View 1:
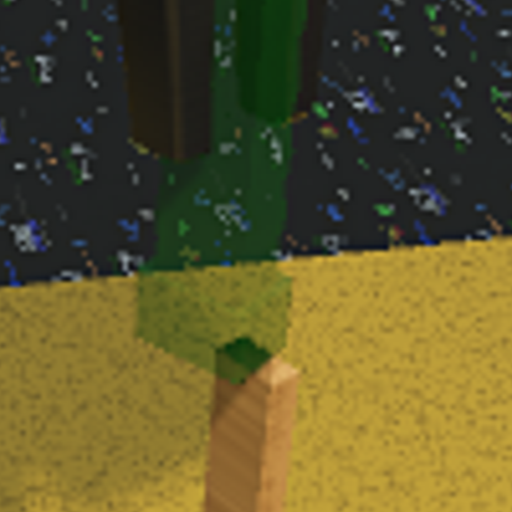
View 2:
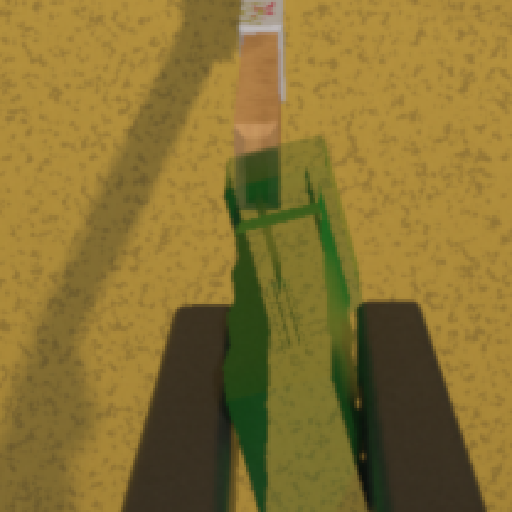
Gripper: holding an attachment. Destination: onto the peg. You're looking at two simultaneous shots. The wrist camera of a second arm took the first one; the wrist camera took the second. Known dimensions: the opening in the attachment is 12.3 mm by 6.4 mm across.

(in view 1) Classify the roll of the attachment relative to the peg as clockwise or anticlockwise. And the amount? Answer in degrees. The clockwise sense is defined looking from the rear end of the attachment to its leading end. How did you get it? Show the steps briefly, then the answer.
Across its leading end, its midline runs from (157, 316) to (263, 366)
Matched to the peg, that would run from (167, 311) to (254, 372)
So it's rolled about 13° anticlockwise
Answer: 13° anticlockwise

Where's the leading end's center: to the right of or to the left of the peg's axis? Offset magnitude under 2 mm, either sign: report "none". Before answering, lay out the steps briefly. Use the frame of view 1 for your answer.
Leading end at (209, 341), peg at (258, 352)
Gap along the axis ≈ 0.6 mm
Pushed straight on, it lands at (209, 344)
Its miss has a component of 49.4 px to the left
Scale that way ≈ 6.91 px/mm
Offset = 49.4 / 6.91 = 7.1 mm
Answer: Left

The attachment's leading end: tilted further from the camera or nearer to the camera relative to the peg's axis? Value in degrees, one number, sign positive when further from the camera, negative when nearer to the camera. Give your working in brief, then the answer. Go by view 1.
Leading end at (209, 341)
50 mm back along its center line: (235, 28)
If it were straight, that would be at (235, 28)
The difference has a component of 0.0 px further from the camera
At about 3.5 px/mm, that's 0.0 / 3.5 = 0.0 mm
Its rear end leans asin(0.0 / 50) = 0° that way
Answer: 0

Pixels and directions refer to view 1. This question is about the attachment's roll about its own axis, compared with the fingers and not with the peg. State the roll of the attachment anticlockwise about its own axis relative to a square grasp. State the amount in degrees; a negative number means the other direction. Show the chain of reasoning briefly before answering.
Across its leading end, its midline runs from (157, 316) to (263, 366)
Square in the fingers, that would run from (167, 311) to (254, 372)
So it's rolled about 13° anticlockwise
Answer: 13
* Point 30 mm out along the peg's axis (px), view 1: (276, 173)
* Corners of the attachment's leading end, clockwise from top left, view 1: (131, 336), (183, 297), (288, 346), (238, 387)
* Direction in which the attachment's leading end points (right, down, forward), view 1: [-0.04, 0.80, 0.60]
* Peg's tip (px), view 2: (256, 170)
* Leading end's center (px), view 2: (292, 213)
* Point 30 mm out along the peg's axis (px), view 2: (252, 266)
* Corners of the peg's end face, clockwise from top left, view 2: (244, 137), (266, 137), (268, 203), (246, 203)
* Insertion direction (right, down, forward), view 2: [0.01, -0.15, 0.99]
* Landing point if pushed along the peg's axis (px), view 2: (292, 211)

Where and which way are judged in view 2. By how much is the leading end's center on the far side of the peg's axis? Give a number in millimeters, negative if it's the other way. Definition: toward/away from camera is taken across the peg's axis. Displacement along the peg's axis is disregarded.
5.4

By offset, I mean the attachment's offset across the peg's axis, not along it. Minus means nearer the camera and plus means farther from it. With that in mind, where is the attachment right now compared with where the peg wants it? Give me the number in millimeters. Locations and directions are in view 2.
+5.4 mm
